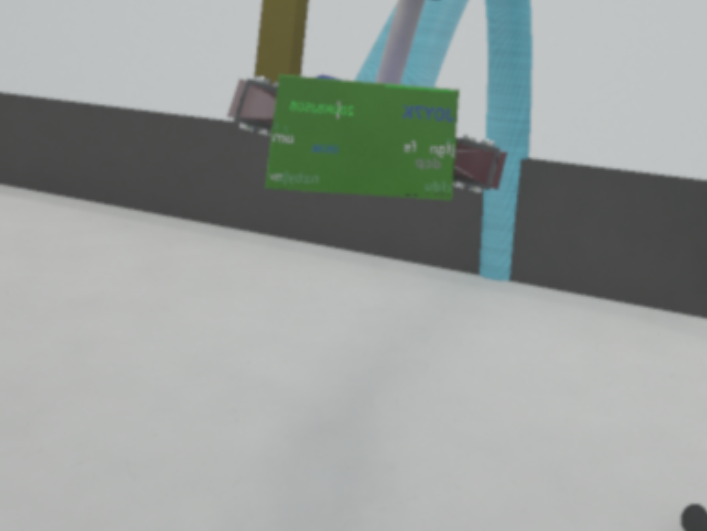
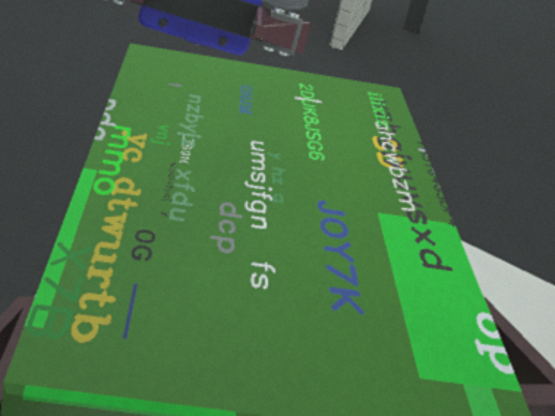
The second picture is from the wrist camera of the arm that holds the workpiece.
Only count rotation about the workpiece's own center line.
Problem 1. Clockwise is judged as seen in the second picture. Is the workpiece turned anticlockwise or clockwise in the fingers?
clockwise
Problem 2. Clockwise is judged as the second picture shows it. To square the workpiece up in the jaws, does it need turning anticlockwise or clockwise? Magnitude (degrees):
11 deg anticlockwise
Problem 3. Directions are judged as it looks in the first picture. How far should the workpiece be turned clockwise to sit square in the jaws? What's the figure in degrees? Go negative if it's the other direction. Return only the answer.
11
